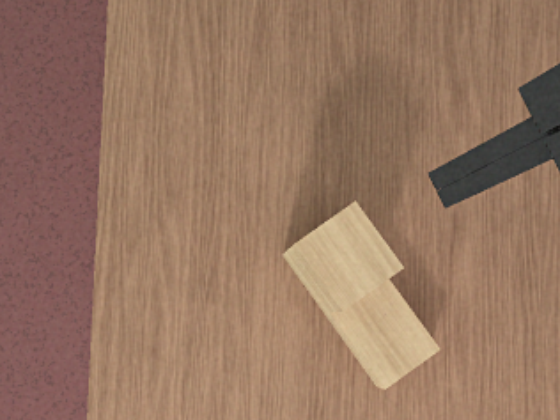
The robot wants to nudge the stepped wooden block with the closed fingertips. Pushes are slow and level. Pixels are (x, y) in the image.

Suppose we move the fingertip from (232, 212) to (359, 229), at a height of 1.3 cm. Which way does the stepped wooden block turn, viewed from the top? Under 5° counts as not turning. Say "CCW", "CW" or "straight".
CW
